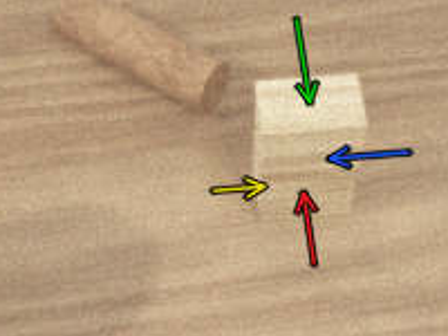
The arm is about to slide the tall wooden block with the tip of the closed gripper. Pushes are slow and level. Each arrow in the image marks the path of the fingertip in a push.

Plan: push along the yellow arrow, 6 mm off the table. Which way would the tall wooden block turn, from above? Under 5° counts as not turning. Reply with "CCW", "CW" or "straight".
straight
